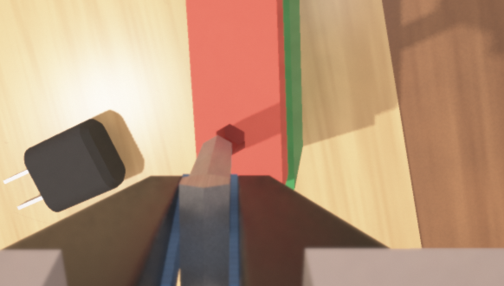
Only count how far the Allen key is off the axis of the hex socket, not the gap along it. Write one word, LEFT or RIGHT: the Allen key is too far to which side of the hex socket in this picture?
LEFT
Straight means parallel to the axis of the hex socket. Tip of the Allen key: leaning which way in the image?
Left
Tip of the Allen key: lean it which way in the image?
Right
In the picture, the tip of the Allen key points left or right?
left
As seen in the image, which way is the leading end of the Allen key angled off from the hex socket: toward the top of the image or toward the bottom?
bottom
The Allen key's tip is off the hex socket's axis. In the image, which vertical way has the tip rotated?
Down
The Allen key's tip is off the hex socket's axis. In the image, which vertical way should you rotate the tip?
Up
